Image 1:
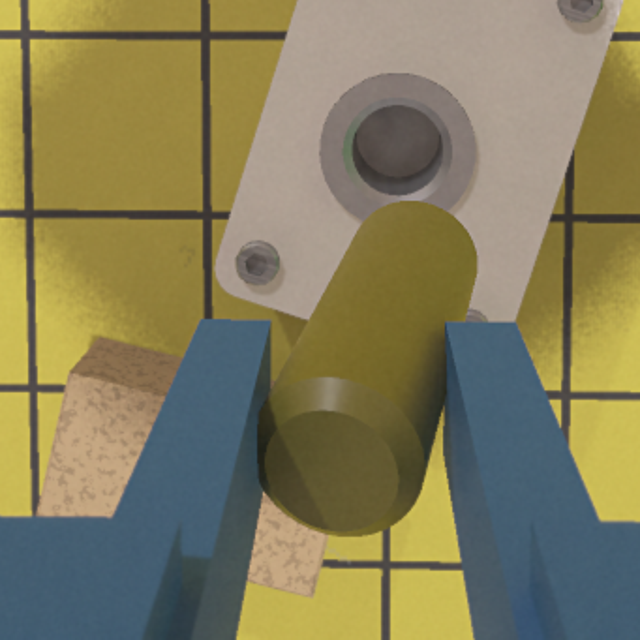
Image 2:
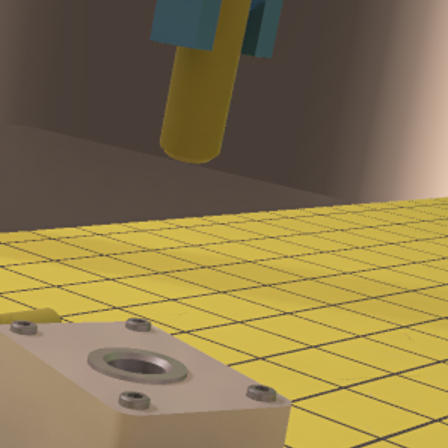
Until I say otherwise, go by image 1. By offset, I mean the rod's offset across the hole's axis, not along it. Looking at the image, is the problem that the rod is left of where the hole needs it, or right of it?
It's right of it.
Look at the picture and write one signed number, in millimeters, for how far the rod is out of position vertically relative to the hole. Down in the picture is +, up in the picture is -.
+3 mm
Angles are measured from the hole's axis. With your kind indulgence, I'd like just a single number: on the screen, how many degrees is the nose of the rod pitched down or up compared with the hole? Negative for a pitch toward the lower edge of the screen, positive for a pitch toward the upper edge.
+10°
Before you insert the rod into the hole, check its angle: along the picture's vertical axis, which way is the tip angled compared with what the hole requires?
Up
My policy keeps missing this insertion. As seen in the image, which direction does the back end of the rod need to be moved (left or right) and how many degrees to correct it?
Right, 10 degrees
